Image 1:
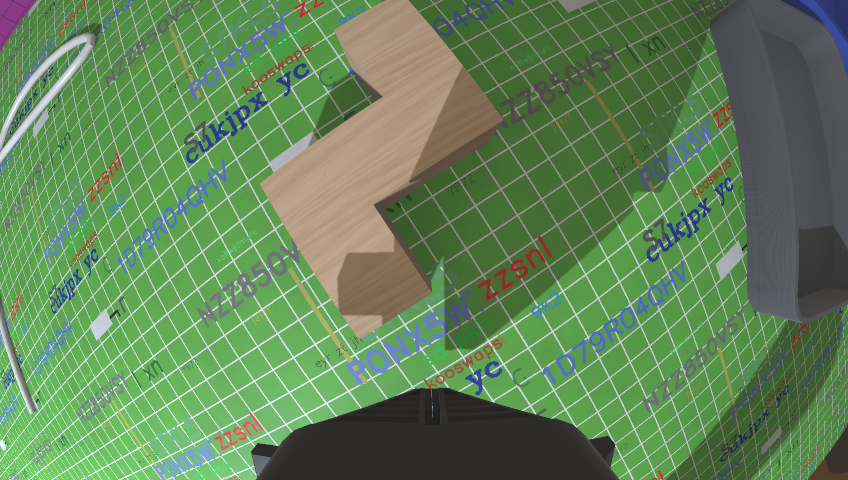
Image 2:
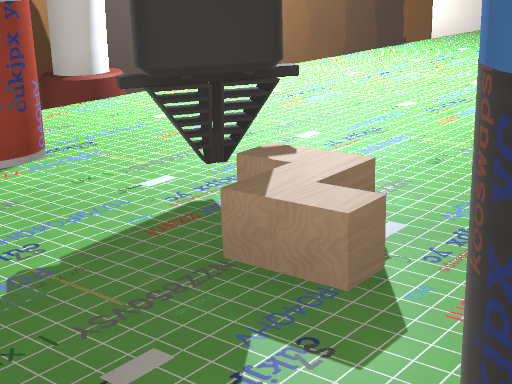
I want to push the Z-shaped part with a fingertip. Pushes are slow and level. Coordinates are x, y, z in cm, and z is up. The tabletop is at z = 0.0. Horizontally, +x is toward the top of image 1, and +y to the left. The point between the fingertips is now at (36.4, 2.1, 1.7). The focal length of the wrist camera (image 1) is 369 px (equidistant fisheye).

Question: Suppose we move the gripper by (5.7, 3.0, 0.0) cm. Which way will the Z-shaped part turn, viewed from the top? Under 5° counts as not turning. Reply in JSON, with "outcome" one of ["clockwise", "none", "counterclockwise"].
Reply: {"outcome": "clockwise"}

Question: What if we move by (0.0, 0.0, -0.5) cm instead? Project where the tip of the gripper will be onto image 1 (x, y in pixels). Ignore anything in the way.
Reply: (431, 395)

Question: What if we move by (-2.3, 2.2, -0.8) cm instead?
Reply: (379, 439)

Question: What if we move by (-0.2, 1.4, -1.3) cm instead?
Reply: (397, 391)

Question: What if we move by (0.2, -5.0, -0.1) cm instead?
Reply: (557, 390)
